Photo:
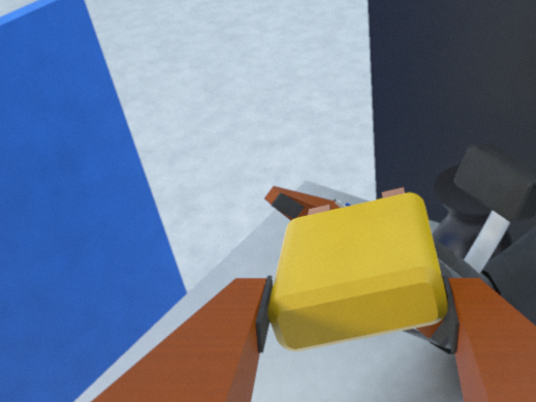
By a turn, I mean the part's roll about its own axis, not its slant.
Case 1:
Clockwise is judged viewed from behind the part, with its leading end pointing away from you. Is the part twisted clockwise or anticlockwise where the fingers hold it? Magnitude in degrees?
anticlockwise, 13.9 degrees
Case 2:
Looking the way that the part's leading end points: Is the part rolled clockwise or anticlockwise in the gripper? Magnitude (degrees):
anticlockwise, 13.9 degrees
